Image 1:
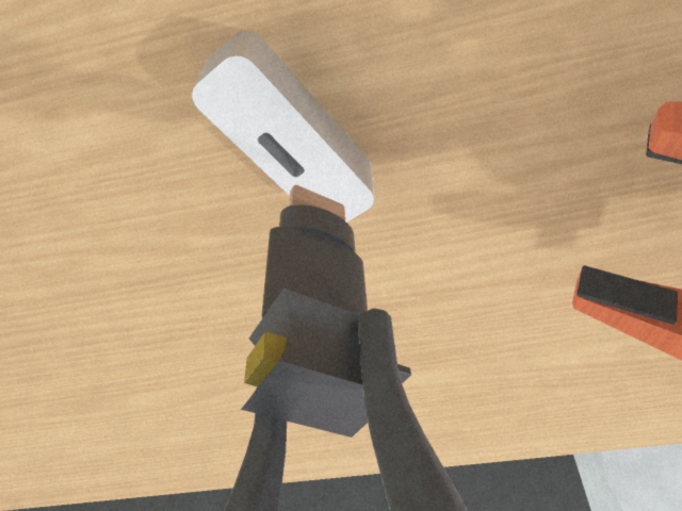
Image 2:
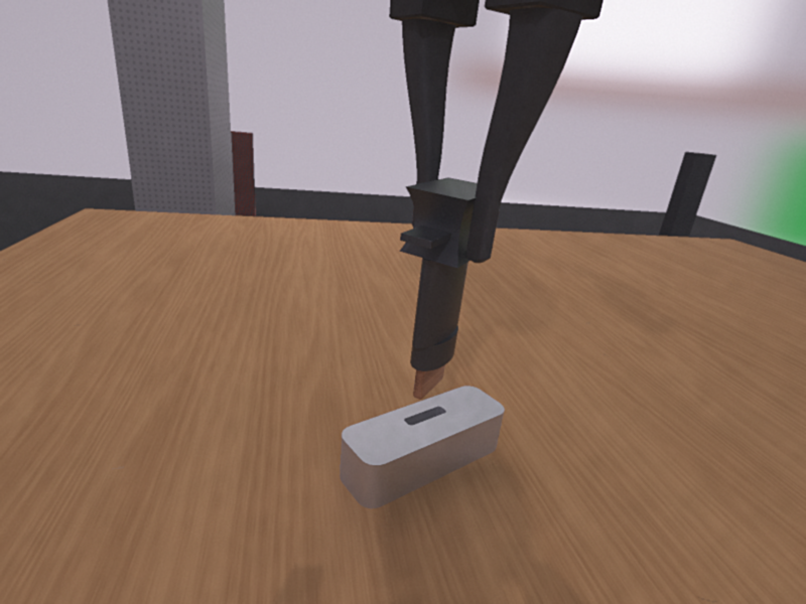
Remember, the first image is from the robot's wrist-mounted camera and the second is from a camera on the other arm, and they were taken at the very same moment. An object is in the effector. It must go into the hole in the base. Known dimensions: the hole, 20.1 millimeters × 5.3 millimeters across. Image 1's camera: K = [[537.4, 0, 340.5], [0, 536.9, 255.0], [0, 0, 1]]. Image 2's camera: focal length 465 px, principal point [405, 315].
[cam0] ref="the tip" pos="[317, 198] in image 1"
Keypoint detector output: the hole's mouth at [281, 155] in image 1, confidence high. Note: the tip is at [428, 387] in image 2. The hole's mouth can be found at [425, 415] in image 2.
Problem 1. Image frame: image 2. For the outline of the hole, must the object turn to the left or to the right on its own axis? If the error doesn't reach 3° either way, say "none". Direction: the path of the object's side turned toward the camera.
Left
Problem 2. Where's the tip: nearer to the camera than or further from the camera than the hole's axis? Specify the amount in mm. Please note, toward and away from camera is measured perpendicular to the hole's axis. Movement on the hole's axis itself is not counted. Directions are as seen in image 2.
Nearer, 13 mm
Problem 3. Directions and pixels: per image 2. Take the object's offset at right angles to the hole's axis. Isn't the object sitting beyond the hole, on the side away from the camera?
No
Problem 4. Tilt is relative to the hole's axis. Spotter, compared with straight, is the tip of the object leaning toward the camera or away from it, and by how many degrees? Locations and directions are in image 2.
Away from the camera, 3°
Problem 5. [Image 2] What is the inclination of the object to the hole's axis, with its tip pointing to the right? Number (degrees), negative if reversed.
0
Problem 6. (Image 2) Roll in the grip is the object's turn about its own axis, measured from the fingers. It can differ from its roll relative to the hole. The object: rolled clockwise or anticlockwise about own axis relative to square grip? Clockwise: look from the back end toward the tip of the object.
Anticlockwise
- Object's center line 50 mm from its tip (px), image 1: [318, 321]
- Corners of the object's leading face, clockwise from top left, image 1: [295, 183], [344, 204], [339, 212], [290, 191]
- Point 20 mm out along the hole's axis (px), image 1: [275, 190]
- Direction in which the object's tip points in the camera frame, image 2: [-0.10, 0.89, 0.44]
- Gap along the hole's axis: 22 mm
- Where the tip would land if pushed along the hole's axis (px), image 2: [422, 435]
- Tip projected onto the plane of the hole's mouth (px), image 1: [320, 159]
